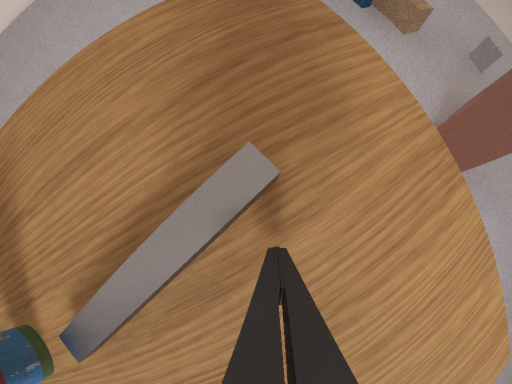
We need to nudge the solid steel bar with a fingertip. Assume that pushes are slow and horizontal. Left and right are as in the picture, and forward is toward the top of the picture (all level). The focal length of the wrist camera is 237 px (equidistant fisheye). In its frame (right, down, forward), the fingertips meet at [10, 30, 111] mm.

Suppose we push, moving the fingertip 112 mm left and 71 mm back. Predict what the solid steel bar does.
It slides along with almost no turn.

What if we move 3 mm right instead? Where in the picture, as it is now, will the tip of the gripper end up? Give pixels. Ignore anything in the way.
[281, 255]

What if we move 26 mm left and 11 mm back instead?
[221, 276]

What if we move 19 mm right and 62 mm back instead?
[310, 365]

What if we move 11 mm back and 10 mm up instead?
[278, 281]

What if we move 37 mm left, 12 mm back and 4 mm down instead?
[200, 276]

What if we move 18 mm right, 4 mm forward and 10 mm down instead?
[308, 246]
